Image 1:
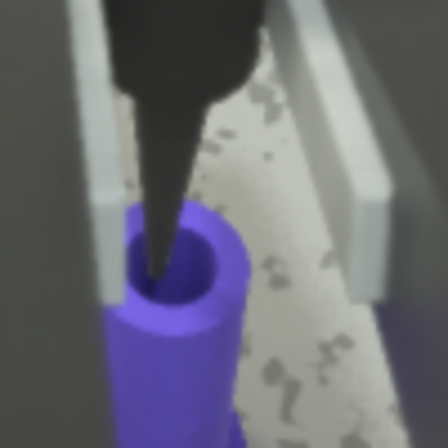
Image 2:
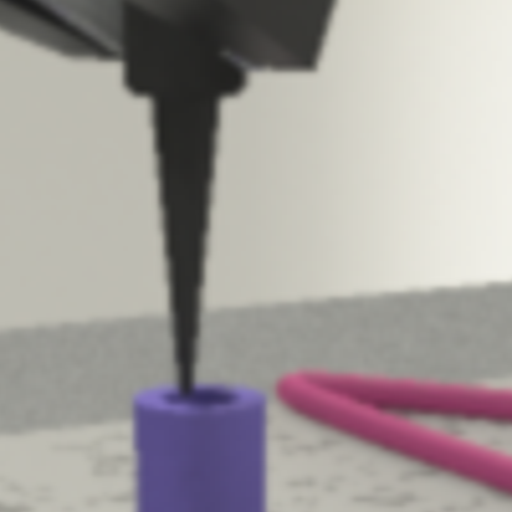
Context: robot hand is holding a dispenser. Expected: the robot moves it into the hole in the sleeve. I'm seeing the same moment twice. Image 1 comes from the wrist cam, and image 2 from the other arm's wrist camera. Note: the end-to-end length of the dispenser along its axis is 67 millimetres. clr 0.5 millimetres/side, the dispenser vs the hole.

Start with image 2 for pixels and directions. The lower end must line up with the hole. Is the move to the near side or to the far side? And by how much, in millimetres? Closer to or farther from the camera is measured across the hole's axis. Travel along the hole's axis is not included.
0.0 mm

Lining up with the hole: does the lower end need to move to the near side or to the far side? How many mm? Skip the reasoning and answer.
0.0 mm
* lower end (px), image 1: (157, 273)
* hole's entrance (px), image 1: (170, 264)
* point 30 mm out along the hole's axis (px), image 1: (188, 57)
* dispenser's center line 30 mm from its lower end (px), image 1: (173, 66)
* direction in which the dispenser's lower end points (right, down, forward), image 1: [0.00, 0.71, 0.70]
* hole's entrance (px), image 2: (200, 397)
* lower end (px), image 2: (185, 396)
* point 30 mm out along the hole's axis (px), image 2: (200, 116)
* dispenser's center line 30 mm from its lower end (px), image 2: (185, 114)
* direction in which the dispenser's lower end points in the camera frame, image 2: [0.01, 0.95, 0.31]
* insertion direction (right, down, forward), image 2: [0.01, 0.95, 0.31]
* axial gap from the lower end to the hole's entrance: 0.2 mm
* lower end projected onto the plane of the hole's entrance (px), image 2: (185, 397)
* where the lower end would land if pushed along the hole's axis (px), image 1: (156, 274)

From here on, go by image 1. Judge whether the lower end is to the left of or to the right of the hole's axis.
left
